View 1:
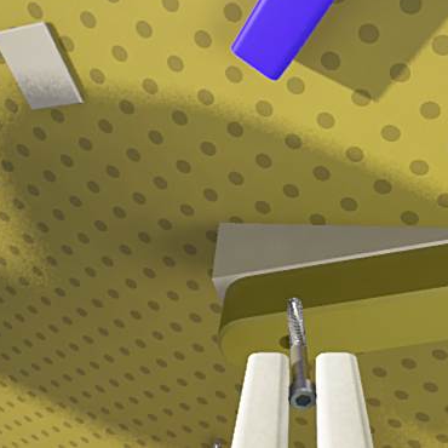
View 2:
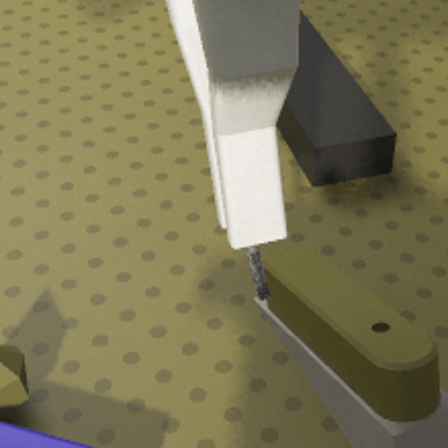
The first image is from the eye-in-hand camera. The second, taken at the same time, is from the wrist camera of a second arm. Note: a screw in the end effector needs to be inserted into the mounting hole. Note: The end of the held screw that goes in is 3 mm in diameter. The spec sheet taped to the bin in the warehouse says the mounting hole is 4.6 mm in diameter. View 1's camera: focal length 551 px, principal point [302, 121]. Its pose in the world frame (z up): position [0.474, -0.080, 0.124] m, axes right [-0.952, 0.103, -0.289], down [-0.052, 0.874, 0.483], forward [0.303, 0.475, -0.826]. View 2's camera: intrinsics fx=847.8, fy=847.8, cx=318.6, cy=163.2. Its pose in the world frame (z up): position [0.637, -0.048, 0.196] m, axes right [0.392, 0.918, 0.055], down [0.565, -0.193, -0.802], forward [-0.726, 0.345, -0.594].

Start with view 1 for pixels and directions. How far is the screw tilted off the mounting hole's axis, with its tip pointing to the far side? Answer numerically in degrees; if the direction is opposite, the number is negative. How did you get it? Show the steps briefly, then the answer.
If it were straight, the screw would be seen about 45° from end-on
It's seen about 40° from end-on
Its rear end leans 45 - 40 = 5° to the near side, so its tip points to the far side
Answer: 5
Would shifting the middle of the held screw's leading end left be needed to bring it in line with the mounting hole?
yes
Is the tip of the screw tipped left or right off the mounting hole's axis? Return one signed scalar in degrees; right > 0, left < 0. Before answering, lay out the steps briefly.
Tip at [294, 303]
20 mm back along its center line: [302, 387]
If it were straight, that would be at [292, 395]
The difference has a component of 9.4 px right
At about 6.18 px/mm, that's 9.4 / 6.18 = 1.5 mm
Its rear end leans asin(1.5 / 20) = 4° that way, so its tip points left
Answer: -4
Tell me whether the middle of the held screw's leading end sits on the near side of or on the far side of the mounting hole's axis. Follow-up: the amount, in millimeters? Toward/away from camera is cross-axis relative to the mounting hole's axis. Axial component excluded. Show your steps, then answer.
View 1: tip at [294, 303], mounting hole at [288, 342]
View 2: tip at [264, 297], mounting hole at [380, 327]
Let g be the gap along the axis, d the offset away from view 1's camera, and s the offset to the right in view 1
s ≈ 1.0 mm
In view 1 it looks -7.0 mm out along the axis: 0.75 g + 0.66 d = -7.0
In view 2 it looks -26.4 mm across the axis (right is positive): 0.96 d - 0.29 s = -26.4
Solving: g = 14.6 mm, d = -27.2 mm
Answer: 27.2 mm to the near side
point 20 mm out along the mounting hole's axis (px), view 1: [286, 419]
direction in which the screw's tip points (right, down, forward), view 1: [-0.08, -0.36, 0.93]
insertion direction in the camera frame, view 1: [0.00, -0.45, 0.89]
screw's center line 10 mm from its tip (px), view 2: [254, 258]
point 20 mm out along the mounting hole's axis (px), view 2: [375, 255]
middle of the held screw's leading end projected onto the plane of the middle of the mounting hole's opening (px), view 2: [271, 351]
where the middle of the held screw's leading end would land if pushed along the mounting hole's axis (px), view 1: [295, 253]
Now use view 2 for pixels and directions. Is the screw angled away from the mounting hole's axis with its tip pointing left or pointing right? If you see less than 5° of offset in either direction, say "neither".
right
